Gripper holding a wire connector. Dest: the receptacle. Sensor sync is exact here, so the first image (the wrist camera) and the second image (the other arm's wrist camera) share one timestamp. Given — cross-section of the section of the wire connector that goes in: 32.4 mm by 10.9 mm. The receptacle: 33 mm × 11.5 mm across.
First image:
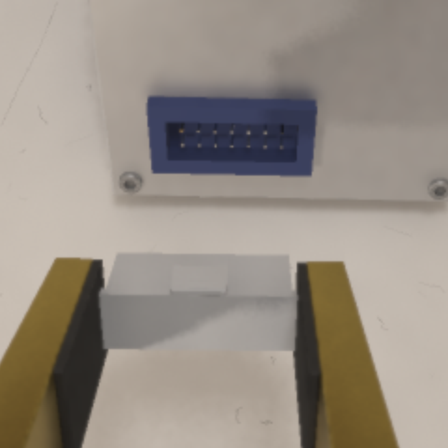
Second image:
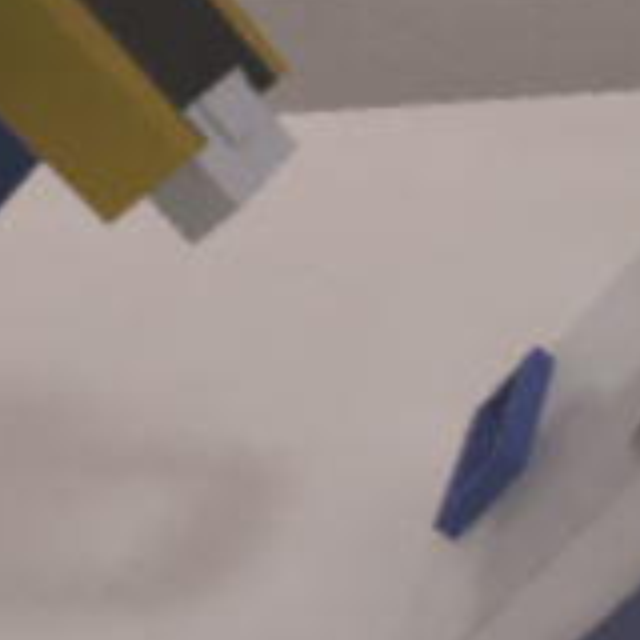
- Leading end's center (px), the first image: (203, 278)
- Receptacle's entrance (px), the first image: (231, 142)
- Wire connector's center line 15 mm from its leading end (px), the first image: (199, 321)
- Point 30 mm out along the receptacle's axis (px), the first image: (227, 219)
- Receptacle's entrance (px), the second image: (487, 430)
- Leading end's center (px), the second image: (248, 193)
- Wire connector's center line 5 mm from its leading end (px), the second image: (227, 168)
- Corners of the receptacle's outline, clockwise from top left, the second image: (519, 368), (491, 455), (451, 498), (483, 408)
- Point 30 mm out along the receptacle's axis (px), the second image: (349, 326)
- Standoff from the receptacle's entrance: 55.8 mm
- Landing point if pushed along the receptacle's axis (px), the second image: (512, 396)
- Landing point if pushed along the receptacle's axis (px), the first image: (217, 119)
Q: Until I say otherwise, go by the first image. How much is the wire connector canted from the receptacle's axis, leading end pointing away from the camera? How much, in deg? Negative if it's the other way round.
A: 14
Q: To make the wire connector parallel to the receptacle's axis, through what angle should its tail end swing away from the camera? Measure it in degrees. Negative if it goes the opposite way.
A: 14
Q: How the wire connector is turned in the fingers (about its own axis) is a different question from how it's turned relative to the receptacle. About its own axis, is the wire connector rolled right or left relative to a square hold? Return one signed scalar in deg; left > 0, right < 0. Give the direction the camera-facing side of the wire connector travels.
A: 0
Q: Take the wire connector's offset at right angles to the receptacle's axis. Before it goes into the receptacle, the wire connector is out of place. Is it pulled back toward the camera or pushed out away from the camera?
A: Pulled back
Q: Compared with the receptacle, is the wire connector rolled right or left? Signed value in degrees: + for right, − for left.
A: 0
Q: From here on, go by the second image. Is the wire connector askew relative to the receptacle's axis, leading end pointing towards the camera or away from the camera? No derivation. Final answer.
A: Away
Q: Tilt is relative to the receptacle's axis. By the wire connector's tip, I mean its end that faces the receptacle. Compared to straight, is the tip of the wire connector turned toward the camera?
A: No
